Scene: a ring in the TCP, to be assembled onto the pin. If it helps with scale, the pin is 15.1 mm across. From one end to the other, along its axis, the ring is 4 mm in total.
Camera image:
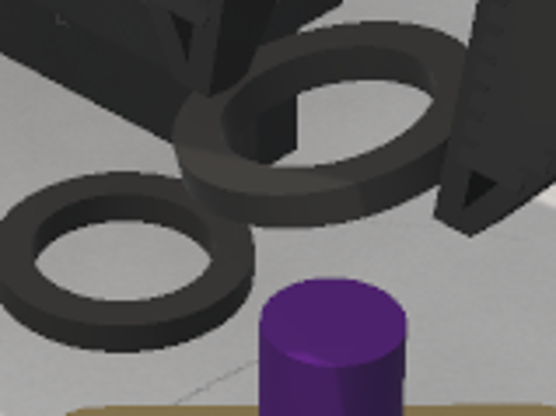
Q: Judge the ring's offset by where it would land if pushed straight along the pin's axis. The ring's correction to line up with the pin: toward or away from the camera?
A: Toward
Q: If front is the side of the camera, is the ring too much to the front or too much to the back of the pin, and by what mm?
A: Too much to the back, 3.6 mm.
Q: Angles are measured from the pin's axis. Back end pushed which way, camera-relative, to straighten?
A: Toward the camera.
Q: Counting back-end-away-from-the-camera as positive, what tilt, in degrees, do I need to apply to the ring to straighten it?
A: -1.8 degrees
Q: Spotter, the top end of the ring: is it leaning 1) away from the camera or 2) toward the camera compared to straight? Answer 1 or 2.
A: 1
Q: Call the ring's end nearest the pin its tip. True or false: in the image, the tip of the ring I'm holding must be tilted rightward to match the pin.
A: False
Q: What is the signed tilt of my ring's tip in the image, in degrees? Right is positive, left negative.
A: 13.7°
